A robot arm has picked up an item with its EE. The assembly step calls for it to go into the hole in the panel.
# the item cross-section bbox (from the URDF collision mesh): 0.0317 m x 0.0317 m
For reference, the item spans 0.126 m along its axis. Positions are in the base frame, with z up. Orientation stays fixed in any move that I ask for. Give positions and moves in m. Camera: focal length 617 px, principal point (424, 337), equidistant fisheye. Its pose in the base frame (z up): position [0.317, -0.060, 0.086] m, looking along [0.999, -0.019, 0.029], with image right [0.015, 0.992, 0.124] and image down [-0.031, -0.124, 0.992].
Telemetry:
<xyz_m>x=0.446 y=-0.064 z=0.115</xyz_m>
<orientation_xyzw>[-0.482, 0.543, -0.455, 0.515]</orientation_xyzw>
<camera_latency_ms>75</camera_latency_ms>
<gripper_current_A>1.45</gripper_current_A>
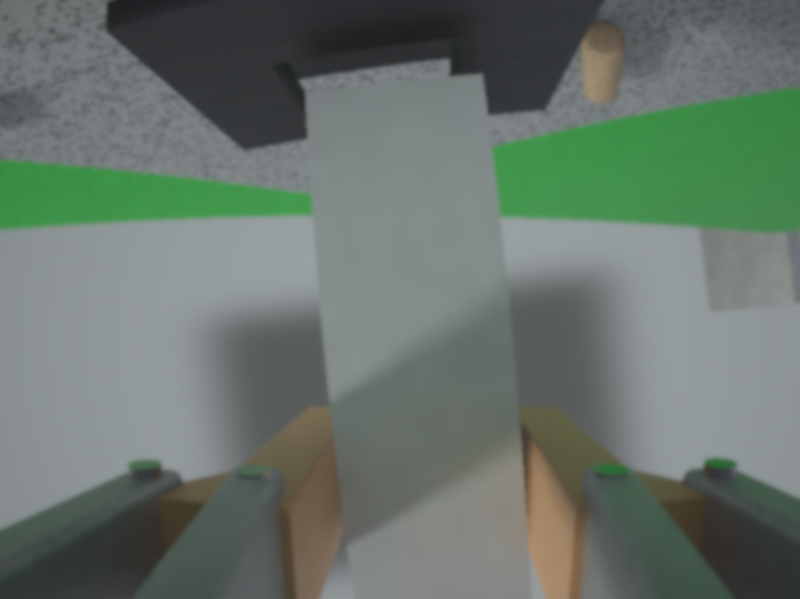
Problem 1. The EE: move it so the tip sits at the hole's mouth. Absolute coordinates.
x=0.447 y=-0.068 z=0.108
